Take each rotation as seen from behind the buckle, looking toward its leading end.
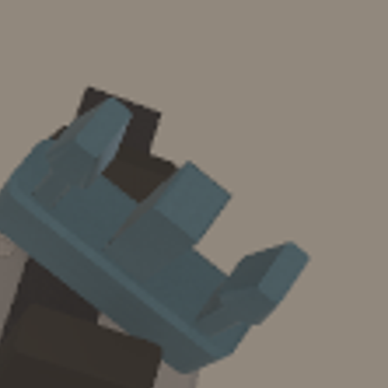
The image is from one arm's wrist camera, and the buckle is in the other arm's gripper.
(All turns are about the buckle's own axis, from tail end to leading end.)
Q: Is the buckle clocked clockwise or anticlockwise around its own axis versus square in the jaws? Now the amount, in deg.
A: anticlockwise, 20°
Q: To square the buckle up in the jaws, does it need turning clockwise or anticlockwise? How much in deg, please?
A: clockwise, 20°
